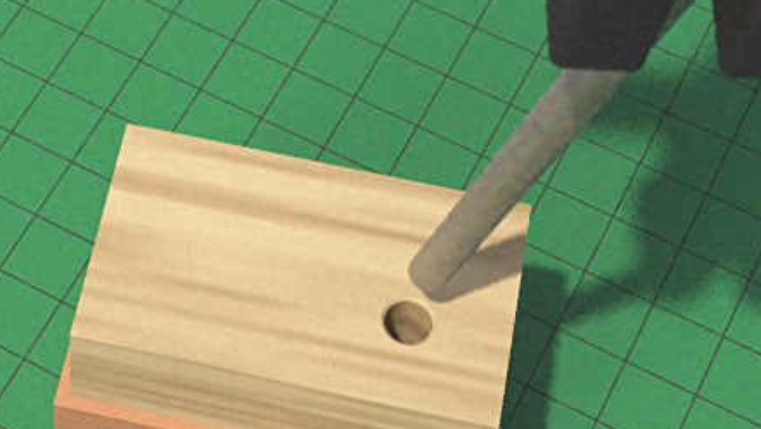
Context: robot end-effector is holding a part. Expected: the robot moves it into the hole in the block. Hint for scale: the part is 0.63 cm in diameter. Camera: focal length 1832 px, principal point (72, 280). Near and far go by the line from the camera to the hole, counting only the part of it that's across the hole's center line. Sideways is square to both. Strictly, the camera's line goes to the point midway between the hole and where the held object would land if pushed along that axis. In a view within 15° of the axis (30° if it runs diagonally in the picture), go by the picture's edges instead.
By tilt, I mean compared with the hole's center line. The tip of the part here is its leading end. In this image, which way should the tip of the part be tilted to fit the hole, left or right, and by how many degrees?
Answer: Right, 9.0 degrees
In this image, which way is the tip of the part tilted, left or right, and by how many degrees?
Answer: Left, 9.0 degrees
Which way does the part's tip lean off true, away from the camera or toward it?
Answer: Away
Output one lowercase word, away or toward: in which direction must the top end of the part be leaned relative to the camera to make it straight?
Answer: away
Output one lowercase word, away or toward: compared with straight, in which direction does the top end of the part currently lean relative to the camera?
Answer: toward
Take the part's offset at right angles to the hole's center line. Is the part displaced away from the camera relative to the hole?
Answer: Yes
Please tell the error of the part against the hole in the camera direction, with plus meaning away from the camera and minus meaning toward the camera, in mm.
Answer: +3 mm
